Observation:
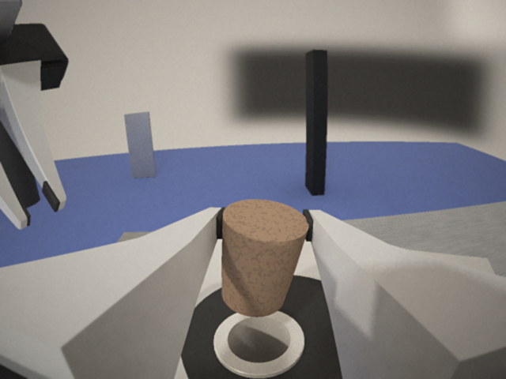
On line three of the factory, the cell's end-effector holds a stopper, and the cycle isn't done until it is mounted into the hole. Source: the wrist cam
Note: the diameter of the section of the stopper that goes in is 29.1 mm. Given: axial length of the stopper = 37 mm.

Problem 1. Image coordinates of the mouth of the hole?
(259, 338)
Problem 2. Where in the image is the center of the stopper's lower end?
(253, 294)
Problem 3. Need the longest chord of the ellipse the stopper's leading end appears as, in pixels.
63 px
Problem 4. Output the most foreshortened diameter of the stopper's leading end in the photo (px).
42 px
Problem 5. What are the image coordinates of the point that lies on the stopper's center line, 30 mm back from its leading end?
(263, 235)
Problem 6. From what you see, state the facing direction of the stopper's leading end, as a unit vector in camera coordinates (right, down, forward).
[-0.12, 0.92, 0.38]
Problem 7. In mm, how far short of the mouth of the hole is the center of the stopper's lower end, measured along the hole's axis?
27.3 mm
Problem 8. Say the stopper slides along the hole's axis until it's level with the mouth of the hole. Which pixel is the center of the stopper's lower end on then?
(255, 335)
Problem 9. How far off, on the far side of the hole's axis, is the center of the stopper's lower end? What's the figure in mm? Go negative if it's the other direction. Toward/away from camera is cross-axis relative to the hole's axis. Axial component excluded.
2.0
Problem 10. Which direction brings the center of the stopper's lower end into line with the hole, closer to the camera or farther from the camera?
Closer
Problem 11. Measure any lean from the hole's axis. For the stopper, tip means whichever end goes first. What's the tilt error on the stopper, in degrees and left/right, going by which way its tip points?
9.0° left
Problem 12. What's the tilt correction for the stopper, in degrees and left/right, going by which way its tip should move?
9.0° right
